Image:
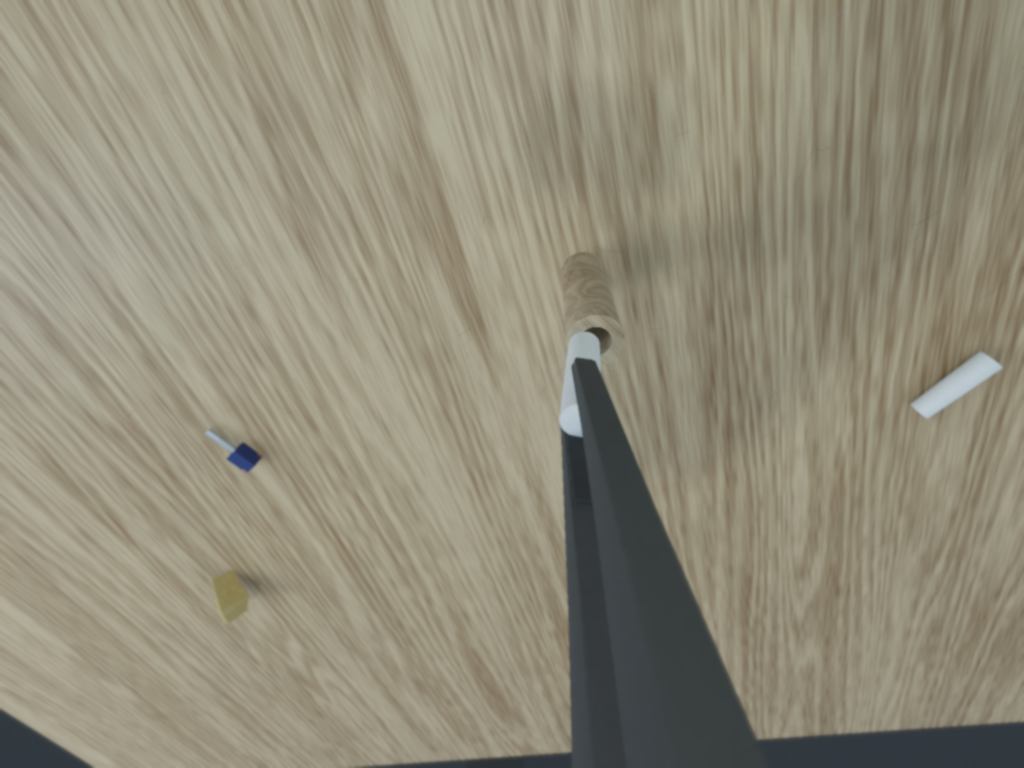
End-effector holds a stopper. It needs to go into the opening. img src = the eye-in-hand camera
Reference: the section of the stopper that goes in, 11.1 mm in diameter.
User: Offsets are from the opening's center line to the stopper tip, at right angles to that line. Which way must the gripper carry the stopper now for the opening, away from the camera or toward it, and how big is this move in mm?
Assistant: Away from the camera, 5.6 mm.
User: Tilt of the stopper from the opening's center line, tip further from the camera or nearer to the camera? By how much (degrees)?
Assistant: nearer, 3.7°
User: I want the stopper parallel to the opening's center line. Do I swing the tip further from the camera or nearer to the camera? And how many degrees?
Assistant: further, 3.7°
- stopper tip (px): [584, 345]
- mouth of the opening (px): [595, 341]
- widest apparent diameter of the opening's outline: 33 px
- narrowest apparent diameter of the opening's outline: 29 px
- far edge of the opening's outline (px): [597, 355]
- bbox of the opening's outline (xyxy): [579, 326, 611, 355]
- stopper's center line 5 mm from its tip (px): [583, 353]
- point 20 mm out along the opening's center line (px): [600, 369]
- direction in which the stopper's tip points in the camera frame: [0.13, -0.59, 0.80]
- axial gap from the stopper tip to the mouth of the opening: 12.0 mm
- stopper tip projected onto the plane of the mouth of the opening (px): [581, 329]
